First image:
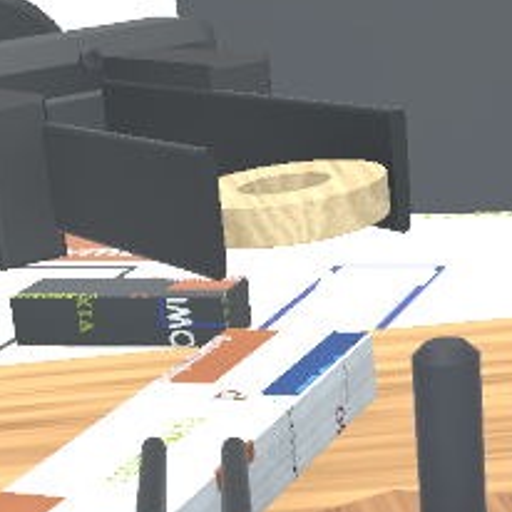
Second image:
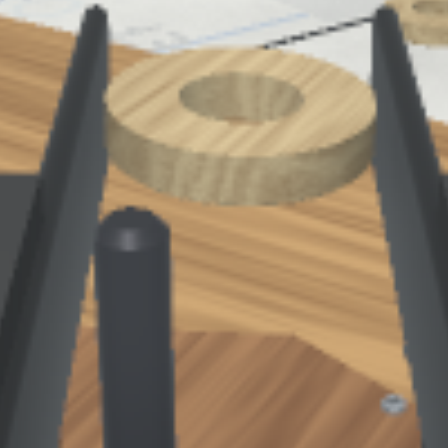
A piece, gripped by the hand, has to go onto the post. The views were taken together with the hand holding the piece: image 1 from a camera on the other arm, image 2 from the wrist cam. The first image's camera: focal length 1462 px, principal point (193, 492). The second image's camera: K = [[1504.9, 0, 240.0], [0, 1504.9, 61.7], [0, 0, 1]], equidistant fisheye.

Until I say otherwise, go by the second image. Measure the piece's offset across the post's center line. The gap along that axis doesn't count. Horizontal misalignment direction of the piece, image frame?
right
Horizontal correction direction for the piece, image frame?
left
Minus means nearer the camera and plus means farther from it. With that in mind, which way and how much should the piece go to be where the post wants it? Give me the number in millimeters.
+20 mm
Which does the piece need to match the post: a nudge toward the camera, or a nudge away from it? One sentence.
It needs a nudge away from the camera.
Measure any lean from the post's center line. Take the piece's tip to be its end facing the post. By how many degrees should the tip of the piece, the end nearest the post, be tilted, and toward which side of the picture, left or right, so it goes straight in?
1.8° to the right
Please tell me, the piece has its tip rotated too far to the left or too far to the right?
Too far to the left.
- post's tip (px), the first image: (445, 342)
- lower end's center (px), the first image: (288, 222)
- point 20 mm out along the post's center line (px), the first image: (439, 217)
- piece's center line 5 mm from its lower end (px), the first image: (285, 191)
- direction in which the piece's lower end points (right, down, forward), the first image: [0.15, 0.91, 0.38]
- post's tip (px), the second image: (130, 218)
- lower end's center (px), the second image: (239, 145)
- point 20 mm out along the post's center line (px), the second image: (126, 82)
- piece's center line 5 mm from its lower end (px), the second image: (241, 106)
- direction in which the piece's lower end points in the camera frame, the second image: [-0.03, 0.92, 0.38]
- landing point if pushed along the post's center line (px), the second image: (239, 288)
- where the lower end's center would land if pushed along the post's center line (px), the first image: (299, 341)
